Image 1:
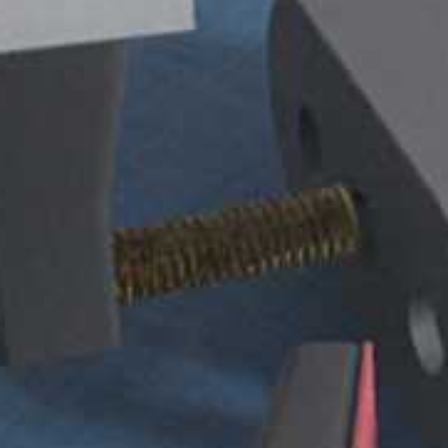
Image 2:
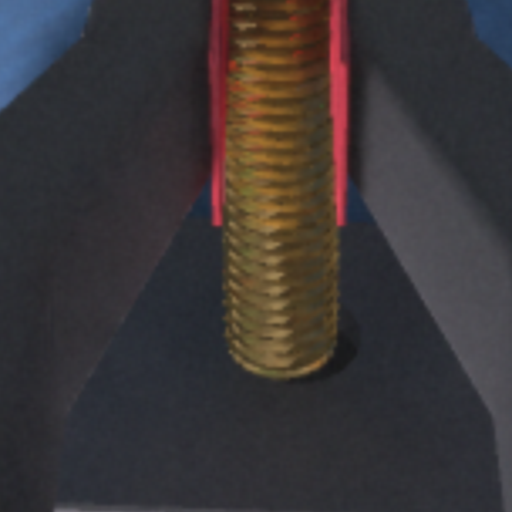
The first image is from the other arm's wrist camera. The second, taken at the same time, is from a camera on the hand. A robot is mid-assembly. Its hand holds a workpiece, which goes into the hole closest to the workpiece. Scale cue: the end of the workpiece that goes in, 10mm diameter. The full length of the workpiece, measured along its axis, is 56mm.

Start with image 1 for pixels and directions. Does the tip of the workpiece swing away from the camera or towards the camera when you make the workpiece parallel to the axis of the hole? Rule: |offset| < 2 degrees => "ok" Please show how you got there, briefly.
If it were straight, the workpiece would be seen about 74° from end-on
It's seen about 75° from end-on
Its back end leans 75 - 74 = 1° away from the camera, so its tip points towards the camera
Answer: ok
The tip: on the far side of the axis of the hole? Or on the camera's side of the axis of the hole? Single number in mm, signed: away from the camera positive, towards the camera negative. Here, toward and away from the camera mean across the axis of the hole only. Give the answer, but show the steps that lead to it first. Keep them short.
Image 1: tip at (348, 220), hole at (363, 230)
Image 2: tip at (281, 340), hole at (299, 335)
Let g be the gap along the axis, d the offset away from image 1's camera, and s the offset downward in image 1
s ≈ -1.7 mm
In image 1 it looks 1.7 mm out along the axis: 0.96 g + 0.28 d = 1.7
In image 2 it looks -1.6 mm across the axis (right is positive): 0.83 d - 0.56 s = -1.6
Solving: g = 2.7 mm, d = -3.1 mm
Answer: -3.1
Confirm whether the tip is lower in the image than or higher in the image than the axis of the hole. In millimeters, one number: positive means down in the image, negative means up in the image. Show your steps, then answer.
Tip at (348, 220), hole at (363, 230)
Gap along the axis ≈ 2.6 mm
Pushed straight in, it lands at (367, 216)
Its miss has a component of 13.1 px up in the image
Scale that way ≈ 7.71 px/mm
Offset = 13.1 / 7.71 = 1.7 mm
Answer: -1.7
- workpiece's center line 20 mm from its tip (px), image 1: (196, 252)
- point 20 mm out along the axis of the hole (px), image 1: (214, 258)
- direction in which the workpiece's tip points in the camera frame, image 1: [0.92, -0.23, 0.31]
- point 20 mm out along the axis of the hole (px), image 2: (300, 164)
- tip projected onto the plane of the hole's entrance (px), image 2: (281, 361)
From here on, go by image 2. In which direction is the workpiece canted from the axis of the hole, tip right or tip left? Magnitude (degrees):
0 degrees
